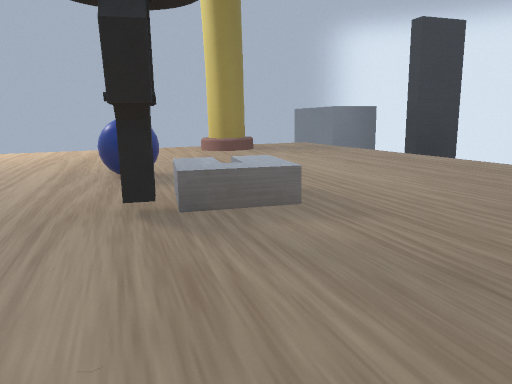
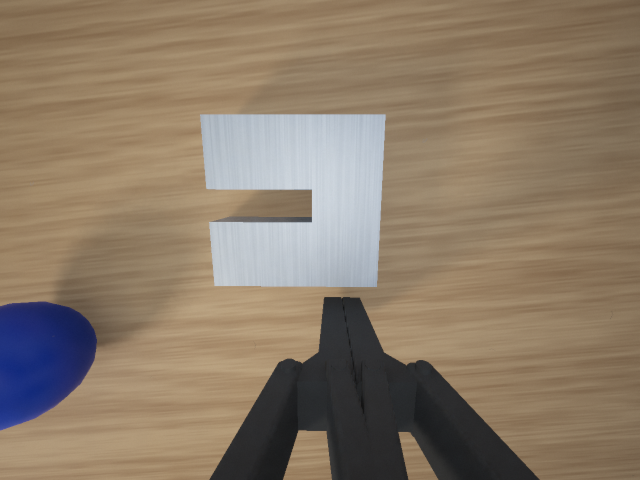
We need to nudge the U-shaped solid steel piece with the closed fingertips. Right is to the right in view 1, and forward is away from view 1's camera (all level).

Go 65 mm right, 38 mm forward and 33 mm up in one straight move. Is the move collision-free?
No.
